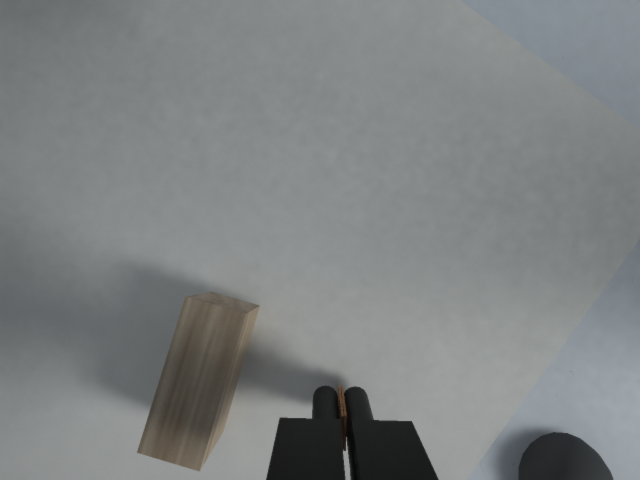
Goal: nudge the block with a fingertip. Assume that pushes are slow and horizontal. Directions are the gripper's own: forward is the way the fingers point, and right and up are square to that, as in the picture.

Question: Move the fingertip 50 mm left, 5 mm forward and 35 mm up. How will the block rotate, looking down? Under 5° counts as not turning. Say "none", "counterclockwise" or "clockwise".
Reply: counterclockwise
